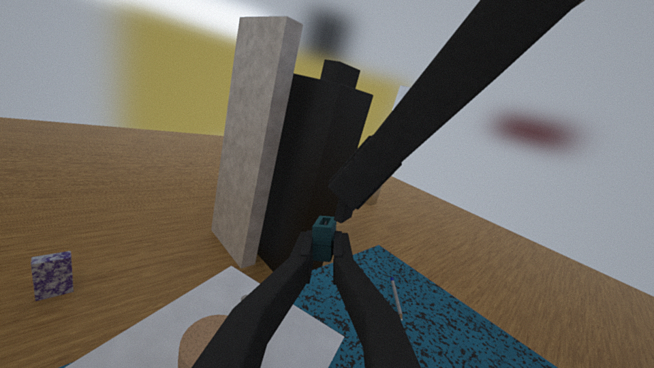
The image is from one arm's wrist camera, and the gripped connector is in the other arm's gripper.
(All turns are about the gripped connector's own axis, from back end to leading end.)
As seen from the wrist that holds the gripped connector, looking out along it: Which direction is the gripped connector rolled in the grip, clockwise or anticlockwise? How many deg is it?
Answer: Clockwise, 14°
